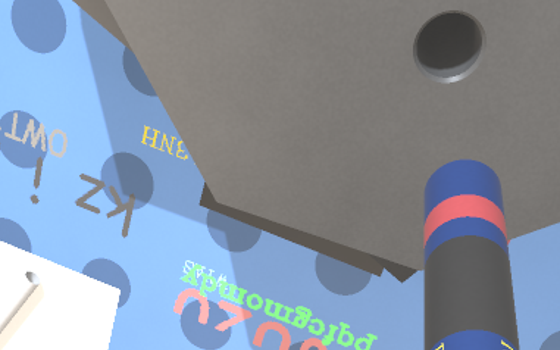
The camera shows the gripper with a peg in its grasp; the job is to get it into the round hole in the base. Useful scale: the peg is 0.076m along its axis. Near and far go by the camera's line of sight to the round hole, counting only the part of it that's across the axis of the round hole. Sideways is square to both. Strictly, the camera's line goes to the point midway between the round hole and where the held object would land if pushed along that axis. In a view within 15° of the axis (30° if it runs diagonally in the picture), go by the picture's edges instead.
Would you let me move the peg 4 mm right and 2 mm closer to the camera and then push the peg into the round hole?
No. Swing the peg's rear end 4.8° right and 2.5° farther from the camera, pivoting on its tip. Then make that move, and slide it straight in.
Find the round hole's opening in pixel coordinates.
[449, 47]
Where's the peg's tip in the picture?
[462, 194]
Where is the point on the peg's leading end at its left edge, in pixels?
[425, 204]
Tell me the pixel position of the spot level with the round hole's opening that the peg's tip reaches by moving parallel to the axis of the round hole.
[432, 63]
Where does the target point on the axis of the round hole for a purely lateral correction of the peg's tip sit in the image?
[484, 177]
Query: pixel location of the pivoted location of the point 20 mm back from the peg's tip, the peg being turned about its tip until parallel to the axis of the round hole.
[480, 274]
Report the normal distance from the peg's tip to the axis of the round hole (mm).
4
